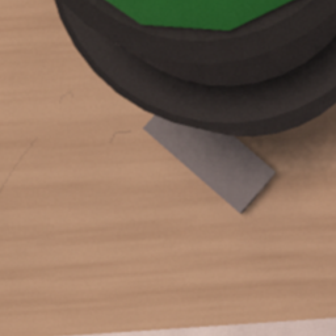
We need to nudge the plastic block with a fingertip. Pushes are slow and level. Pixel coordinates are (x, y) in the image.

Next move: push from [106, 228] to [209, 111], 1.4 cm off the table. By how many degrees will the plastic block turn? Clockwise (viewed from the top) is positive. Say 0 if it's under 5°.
50
